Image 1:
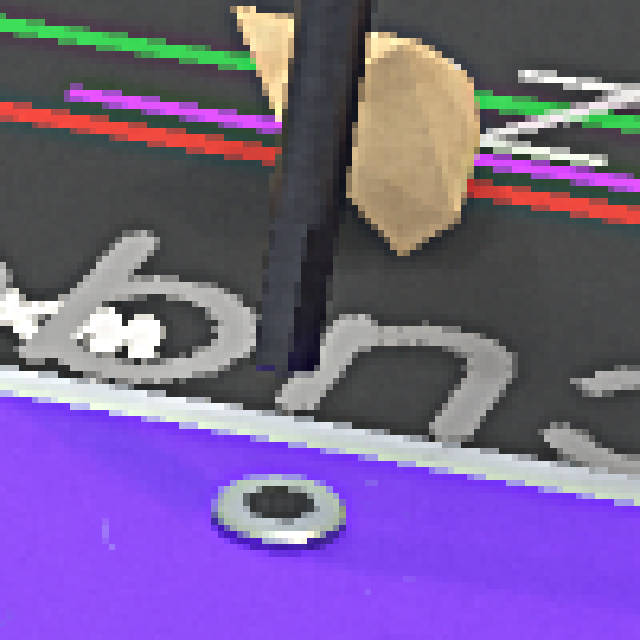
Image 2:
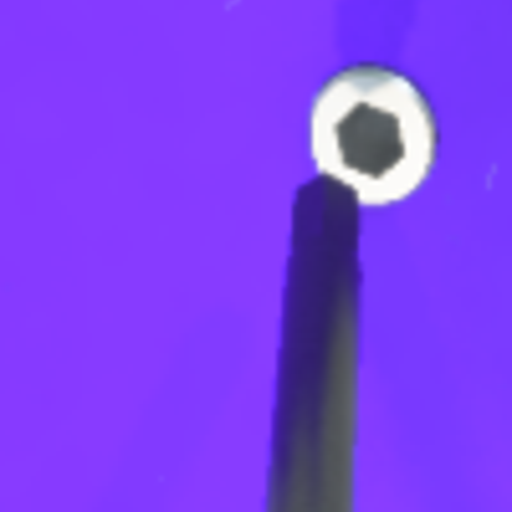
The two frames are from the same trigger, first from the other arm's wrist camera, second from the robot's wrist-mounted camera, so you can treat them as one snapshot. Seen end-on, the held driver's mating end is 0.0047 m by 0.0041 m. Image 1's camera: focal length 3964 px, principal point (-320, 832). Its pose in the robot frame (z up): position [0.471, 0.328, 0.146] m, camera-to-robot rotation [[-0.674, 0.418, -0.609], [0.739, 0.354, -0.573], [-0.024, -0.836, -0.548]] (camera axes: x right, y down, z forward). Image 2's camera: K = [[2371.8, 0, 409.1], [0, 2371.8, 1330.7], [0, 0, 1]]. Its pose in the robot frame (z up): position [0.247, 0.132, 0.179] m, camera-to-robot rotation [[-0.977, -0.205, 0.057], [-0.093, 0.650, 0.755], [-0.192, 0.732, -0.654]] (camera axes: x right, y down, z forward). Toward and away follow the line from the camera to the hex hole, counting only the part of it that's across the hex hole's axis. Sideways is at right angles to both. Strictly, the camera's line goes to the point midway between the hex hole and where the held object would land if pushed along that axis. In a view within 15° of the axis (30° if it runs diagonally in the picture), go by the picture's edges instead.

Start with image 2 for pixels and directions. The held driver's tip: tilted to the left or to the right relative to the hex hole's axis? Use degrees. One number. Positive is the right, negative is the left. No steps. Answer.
-9

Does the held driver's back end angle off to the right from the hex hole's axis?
yes

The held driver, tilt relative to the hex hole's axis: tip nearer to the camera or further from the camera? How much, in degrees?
6 degrees further

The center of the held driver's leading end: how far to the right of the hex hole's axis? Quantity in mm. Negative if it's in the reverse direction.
-0.5

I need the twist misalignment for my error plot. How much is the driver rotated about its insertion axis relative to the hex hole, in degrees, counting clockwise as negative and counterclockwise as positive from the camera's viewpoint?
-13°

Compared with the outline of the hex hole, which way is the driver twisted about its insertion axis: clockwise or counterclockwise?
It's twisted clockwise.

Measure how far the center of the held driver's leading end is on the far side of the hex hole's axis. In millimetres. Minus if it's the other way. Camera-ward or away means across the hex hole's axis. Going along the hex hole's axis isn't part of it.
0.3

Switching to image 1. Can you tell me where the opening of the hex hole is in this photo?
(279, 503)

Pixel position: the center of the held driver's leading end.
(285, 366)

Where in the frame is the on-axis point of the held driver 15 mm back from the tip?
(316, 139)

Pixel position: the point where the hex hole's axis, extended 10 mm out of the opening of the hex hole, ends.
(288, 367)

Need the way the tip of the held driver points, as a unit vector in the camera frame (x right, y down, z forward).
[-0.07, 0.91, 0.40]

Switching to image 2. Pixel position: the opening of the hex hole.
(369, 140)

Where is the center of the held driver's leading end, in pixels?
(327, 207)

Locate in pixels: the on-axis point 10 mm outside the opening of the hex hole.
(337, 204)

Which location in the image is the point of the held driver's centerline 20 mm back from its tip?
(319, 347)

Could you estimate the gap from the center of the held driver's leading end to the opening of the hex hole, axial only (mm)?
10.4

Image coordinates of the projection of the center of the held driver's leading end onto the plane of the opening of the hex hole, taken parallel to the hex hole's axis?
(360, 141)

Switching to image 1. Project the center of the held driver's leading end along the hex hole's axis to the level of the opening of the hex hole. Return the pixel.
(275, 507)
